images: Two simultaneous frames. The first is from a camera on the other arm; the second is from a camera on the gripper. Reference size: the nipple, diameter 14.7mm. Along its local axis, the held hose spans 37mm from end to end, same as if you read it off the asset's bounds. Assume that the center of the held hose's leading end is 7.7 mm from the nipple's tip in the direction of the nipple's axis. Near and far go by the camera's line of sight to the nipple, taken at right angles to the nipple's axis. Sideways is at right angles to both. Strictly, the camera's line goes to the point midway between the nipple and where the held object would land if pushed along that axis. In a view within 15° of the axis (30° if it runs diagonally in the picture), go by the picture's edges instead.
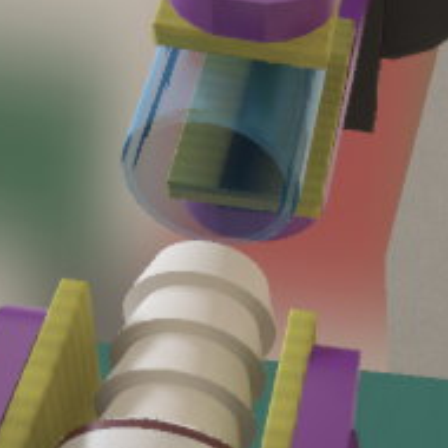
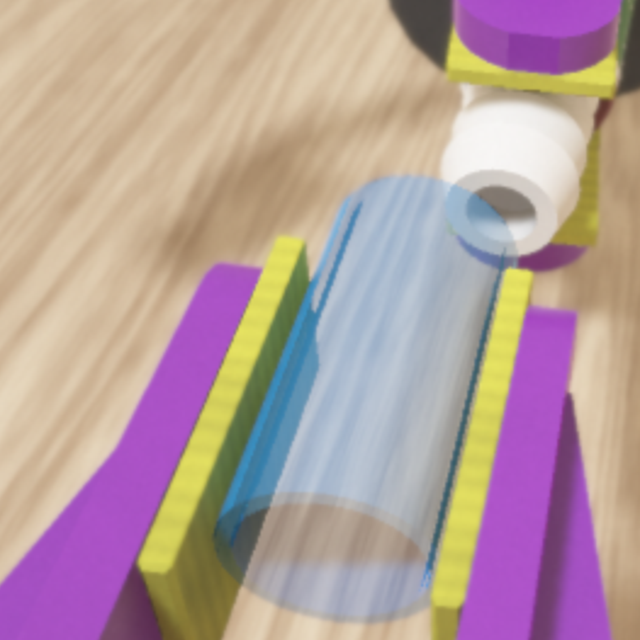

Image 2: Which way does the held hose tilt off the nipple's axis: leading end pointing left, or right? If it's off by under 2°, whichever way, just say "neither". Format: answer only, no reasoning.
neither
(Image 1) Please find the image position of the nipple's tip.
[210, 282]
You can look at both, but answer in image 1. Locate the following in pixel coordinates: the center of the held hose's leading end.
[210, 183]
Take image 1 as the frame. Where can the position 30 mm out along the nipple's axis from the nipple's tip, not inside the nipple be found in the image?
[259, 90]
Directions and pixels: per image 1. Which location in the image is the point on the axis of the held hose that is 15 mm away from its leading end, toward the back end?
[236, 89]
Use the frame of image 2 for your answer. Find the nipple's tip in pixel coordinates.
[501, 213]
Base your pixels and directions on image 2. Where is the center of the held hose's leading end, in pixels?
[427, 245]
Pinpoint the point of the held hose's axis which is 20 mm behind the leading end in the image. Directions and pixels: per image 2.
[381, 398]
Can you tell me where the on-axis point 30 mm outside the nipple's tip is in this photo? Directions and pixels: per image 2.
[441, 436]
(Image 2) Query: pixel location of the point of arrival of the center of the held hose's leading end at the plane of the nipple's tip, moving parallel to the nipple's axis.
[443, 195]
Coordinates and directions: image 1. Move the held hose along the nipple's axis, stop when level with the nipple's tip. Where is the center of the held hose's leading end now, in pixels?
[195, 238]
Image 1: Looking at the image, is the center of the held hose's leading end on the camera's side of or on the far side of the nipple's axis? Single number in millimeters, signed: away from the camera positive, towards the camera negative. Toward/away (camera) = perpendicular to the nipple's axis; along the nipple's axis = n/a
-5.5
